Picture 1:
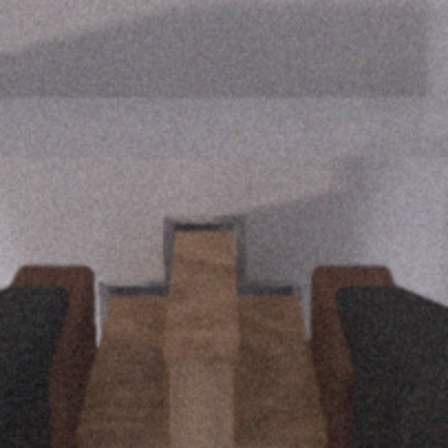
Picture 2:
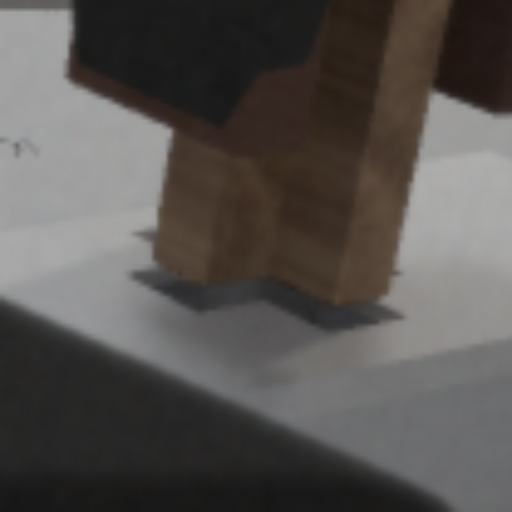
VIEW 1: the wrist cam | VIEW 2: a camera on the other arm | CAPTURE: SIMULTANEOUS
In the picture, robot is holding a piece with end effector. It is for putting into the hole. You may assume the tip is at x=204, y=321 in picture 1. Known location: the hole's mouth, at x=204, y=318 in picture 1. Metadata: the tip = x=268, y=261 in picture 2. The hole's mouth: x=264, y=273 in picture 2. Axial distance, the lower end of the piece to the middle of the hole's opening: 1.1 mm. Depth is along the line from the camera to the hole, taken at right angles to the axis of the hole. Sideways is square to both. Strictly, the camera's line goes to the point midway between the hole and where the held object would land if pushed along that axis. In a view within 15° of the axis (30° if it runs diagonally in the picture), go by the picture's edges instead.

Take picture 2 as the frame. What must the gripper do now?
It's lined up and straight, so guide it straight in.
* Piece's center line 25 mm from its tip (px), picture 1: x=202, y=419
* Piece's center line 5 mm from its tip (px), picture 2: x=279, y=202
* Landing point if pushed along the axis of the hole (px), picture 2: x=265, y=274
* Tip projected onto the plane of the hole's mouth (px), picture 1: x=204, y=317
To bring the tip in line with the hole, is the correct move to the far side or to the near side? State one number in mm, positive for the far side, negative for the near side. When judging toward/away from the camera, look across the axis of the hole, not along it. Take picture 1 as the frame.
0
